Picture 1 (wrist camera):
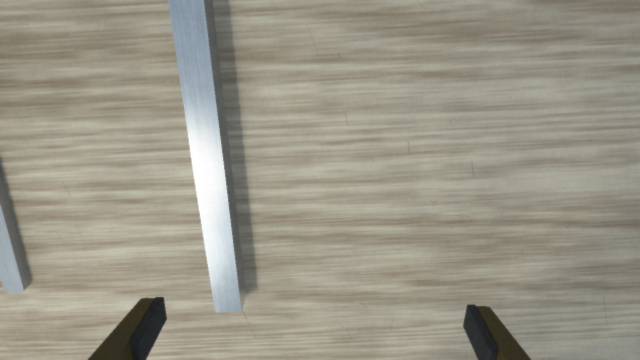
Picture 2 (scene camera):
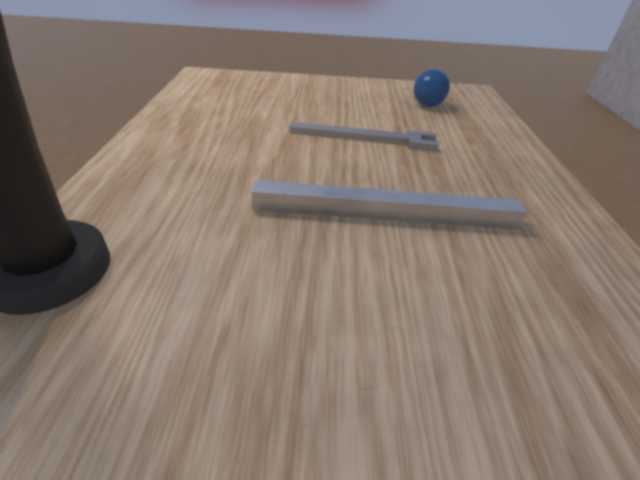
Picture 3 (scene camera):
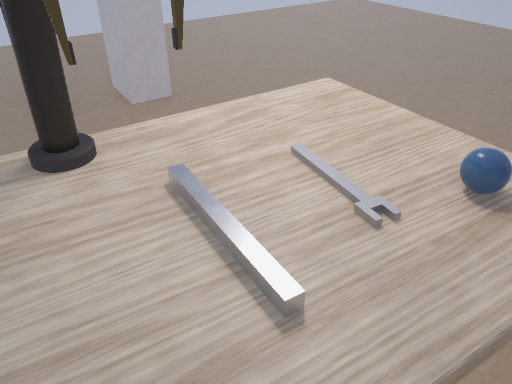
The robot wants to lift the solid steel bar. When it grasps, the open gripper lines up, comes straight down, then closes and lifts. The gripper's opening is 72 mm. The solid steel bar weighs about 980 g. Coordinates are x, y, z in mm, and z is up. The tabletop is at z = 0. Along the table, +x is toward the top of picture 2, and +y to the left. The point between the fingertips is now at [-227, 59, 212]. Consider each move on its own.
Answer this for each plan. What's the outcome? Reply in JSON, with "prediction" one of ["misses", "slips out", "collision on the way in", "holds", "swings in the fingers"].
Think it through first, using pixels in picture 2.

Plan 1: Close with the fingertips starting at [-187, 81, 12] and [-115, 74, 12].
Open fingertips: [387, 228] and [384, 187]
Their height above the table: 12 mm
Way in: clear.
The fingers overlap it by 10 mm from their tips.
Width at the pads: 21 mm
Once gripped, the pads press on it head-on.
Weight: about 980 g
Center of mass: [385, 204], 0 mm horizontally from the middle of where it's gripped
The pads can hold that.
Answer: {"prediction": "holds"}

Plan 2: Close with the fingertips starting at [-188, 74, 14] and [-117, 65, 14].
Open fingertips: [396, 227] and [393, 186]
Their height above the table: 14 mm
Way in: clear.
The fingers overlap it by 7 mm from their tips.
Width at the pads: 21 mm
Once gripped, the pads press on it head-on.
Weight: about 980 g
Center of mass: [385, 204], 8 mm horizontally from the middle of where it's gripped
The pads can hold that.
Answer: {"prediction": "holds"}

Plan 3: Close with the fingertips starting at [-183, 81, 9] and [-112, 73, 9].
Open fingertips: [386, 228] and [385, 187]
Their height above the table: 9 mm
Way in: clear.
The fingers overlap it by 12 mm from their tips.
Width at the pads: 21 mm
Once gripped, the pads press on it head-on.
Weight: about 980 g
Center of mass: [385, 204], 1 mm horizontally from the middle of where it's gripped
The pads can hold that.
Answer: {"prediction": "holds"}

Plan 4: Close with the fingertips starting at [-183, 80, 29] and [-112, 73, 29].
Open fingertips: [391, 211] and [388, 171]
Their height above the table: 29 mm
Way in: clear.
Between the pads: nothing. They close 7 mm short of it.
Answer: {"prediction": "misses"}

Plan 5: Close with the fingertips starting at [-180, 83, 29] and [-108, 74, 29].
Open fingertips: [387, 209] and [386, 169]
Their height above the table: 29 mm
Way in: clear.
Between the pads: nothing. They close 7 mm short of it.
Answer: {"prediction": "misses"}

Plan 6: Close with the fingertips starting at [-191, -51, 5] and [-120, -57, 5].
Open fingertips: [526, 242] and [504, 199]
Their height above the table: 5 mm
Way in: clear.
The fingers overlap it by 17 mm from their tips.
Width at the pads: 21 mm
Once gripped, the pads press on it head-on.
Weight: about 980 g
Center of mass: [385, 204], 133 mm horizontally from the middle of where it's gripped
That's more twist than the pads can resist.
Answer: {"prediction": "swings in the fingers"}

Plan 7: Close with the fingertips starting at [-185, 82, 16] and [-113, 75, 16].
Open fingertips: [387, 223] and [384, 182]
Their height above the table: 16 mm
Way in: clear.
The fingers overlap it by 6 mm from their tips.
Width at the pads: 21 mm
Once gripped, the pads press on it head-on.
Weight: about 980 g
Center of mass: [385, 204], 1 mm horizontally from the middle of where it's gripped
The pads can hold that.
Answer: {"prediction": "holds"}

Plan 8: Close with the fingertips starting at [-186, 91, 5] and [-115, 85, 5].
Open fingertips: [375, 233] and [374, 191]
Their height above the table: 5 mm
Way in: clear.
The fingers overlap it by 17 mm from their tips.
Width at the pads: 21 mm
Once gripped, the pads press on it head-on.
Weight: about 980 g
Center of mass: [385, 204], 10 mm horizontally from the middle of where it's gripped
The pads can hold that.
Answer: {"prediction": "holds"}
